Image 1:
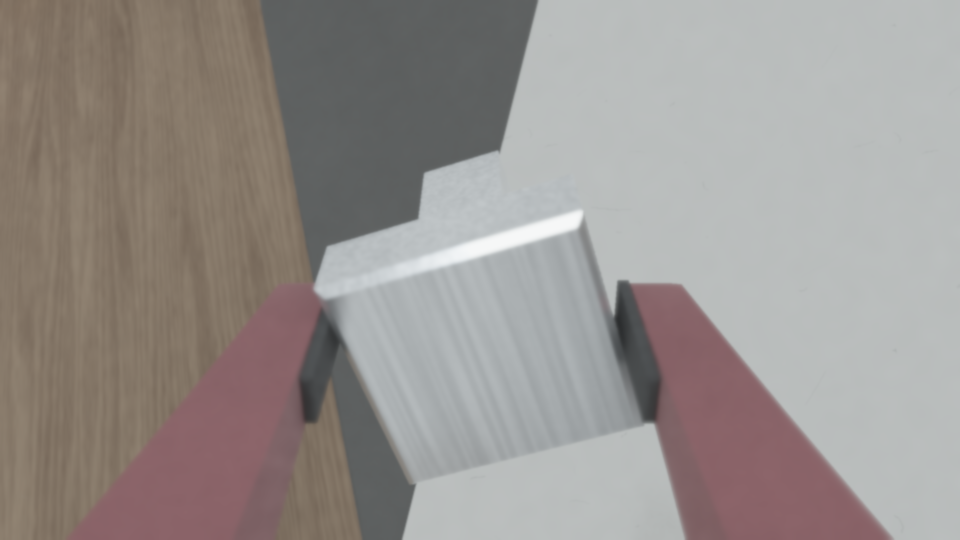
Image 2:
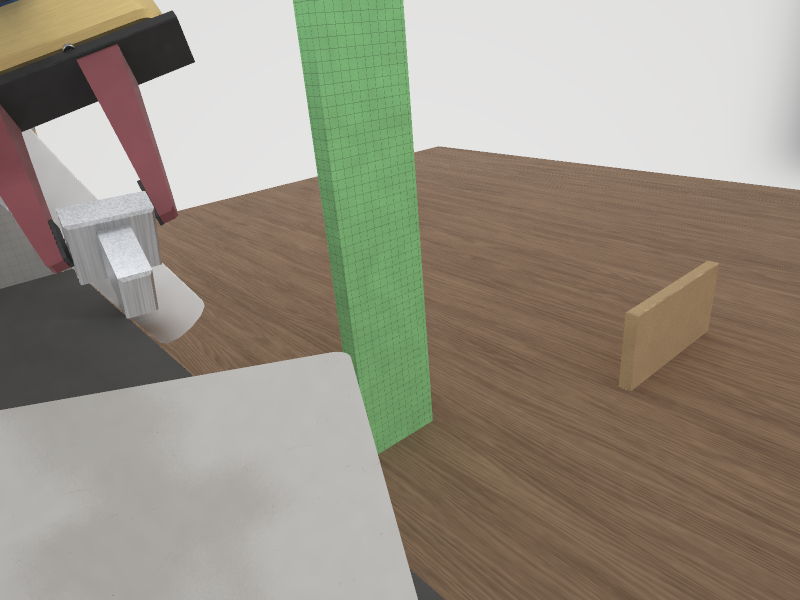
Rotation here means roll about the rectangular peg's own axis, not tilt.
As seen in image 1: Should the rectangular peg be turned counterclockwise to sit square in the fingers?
No
